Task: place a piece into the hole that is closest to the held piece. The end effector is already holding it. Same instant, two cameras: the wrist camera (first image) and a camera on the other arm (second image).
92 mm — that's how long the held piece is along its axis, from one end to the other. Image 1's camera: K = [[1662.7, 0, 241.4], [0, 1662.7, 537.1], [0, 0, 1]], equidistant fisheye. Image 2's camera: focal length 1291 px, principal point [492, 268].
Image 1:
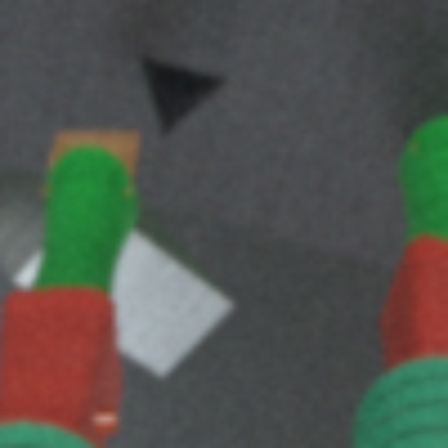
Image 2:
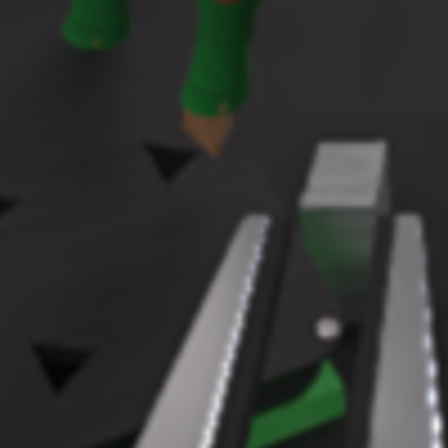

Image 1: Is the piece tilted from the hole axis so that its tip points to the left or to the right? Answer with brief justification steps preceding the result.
Tip at [100, 151]
50 mm back along its center line: [58, 372]
If it were straight, that would be at [14, 383]
The difference has a component of 38.2 px to the right
At about 9.81 px/mm, that's 38.2 / 9.81 = 3.9 mm
Its rear end leans asin(3.9 / 50) = 4° that way, so its tip points to the left
=> left
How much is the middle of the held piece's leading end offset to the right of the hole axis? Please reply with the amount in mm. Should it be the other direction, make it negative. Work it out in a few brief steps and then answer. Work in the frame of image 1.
Tip at [100, 151], hole at [175, 91]
Gap along the axis ≈ 15.2 mm
Pushed straight in, it lands at [120, 98]
Its miss has a component of 49.3 px to the left
Scale that way ≈ 7.49 px/mm
Offset = 49.3 / 7.49 = 6.6 mm
=> -6.6
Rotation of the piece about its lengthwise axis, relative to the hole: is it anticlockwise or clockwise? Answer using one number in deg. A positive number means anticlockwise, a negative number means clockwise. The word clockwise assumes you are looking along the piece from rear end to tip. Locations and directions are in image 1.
15
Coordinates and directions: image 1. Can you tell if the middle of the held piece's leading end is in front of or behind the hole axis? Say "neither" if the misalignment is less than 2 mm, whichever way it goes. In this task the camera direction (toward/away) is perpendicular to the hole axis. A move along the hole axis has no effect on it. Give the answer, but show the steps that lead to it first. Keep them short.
Image 1: tip at [100, 151], hole at [175, 91]
Image 2: tip at [210, 137], hole at [169, 158]
Let g be the gap along the axis, d the offset away from image 1's camera, and s the offset to the right in image 1
s ≈ -6.6 mm
In image 1 it looks 10.1 mm out along the axis: 0.46 g + 0.89 d + 0.03 s = 10.1
In image 2 it looks 6.7 mm across the axis (right is positive): 0.85 d - 0.53 s = 6.7
Solving: g = 15.1 mm, d = 3.8 mm
=> behind
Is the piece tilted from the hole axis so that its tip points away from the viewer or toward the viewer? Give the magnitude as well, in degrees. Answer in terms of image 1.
3° away
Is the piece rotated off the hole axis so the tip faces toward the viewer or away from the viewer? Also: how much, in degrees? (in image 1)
3° away
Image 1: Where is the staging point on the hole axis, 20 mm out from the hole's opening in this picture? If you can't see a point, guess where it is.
[152, 161]
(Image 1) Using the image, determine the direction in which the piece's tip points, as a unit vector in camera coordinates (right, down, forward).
[0.01, -0.64, 0.77]
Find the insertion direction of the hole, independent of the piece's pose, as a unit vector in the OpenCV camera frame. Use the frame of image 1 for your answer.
[0.11, -0.66, 0.75]
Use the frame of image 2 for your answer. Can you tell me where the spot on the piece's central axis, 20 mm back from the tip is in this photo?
[220, 70]
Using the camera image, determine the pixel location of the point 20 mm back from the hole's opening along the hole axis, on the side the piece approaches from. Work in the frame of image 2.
[184, 100]
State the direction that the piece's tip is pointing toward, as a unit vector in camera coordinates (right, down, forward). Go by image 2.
[-0.27, 0.57, 0.78]
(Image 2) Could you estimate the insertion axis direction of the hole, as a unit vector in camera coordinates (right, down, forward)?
[-0.35, 0.52, 0.78]
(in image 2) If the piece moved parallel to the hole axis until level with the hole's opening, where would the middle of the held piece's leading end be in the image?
[197, 179]
